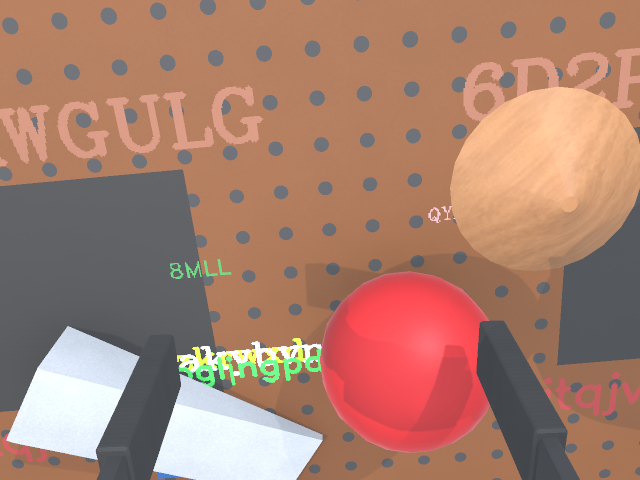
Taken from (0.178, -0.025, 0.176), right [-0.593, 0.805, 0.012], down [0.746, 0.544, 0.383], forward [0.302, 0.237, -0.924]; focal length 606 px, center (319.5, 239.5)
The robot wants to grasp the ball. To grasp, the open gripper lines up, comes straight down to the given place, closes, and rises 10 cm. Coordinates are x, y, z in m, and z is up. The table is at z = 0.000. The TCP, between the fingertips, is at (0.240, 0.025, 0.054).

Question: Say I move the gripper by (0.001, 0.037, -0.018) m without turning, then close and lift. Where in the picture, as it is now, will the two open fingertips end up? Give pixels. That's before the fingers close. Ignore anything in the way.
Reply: (304, 391) and (558, 380)

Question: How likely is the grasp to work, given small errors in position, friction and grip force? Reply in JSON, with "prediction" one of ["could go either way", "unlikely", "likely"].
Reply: {"prediction": "could go either way"}

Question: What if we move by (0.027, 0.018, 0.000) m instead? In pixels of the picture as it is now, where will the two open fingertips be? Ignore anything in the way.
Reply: (183, 465) and (459, 454)

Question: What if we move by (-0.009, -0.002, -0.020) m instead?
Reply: (206, 289) and (476, 277)

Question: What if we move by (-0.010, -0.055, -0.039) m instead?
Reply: (50, 152) and (313, 140)

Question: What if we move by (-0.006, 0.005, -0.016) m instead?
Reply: (218, 318) and (491, 306)

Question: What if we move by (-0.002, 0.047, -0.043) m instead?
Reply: (335, 353) and (557, 344)

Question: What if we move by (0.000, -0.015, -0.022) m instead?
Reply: (147, 285) and (415, 273)
